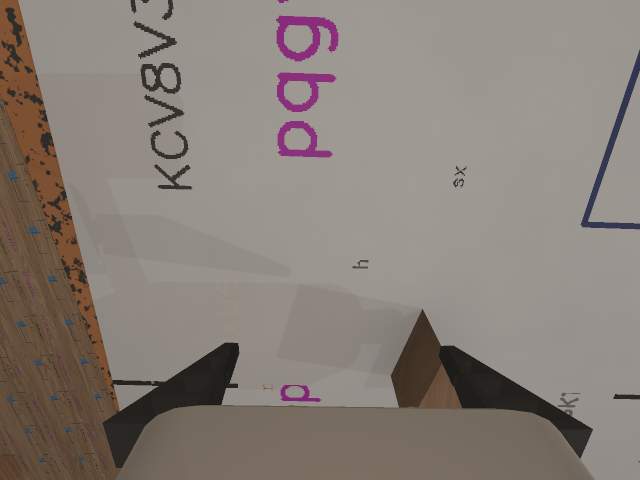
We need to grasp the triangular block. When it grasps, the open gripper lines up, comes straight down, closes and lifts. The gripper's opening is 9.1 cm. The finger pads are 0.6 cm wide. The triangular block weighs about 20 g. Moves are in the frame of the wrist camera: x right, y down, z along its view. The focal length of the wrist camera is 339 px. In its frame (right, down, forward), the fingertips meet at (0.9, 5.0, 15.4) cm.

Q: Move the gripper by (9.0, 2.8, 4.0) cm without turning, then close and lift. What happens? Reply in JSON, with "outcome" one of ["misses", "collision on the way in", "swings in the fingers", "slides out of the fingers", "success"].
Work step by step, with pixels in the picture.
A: Open fingertips: (413, 374) and (572, 377)
Their height above the table: 1.6 cm
Way in: a finger hits the triangular block at (422, 404).
Answer: {"outcome": "collision on the way in"}
